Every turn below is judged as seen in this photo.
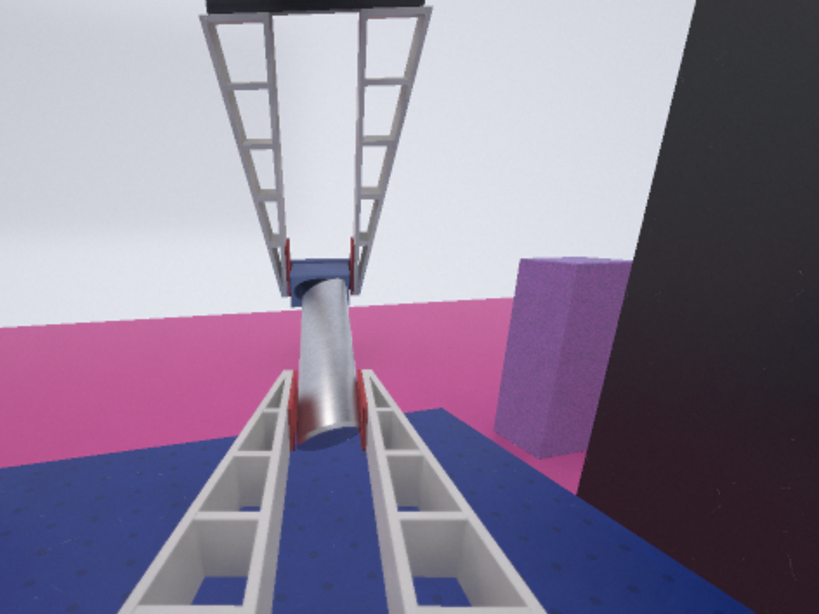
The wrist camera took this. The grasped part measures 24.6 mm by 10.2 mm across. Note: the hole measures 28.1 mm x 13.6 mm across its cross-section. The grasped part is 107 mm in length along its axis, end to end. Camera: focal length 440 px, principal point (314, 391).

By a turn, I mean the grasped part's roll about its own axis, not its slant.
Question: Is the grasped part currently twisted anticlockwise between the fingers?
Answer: yes
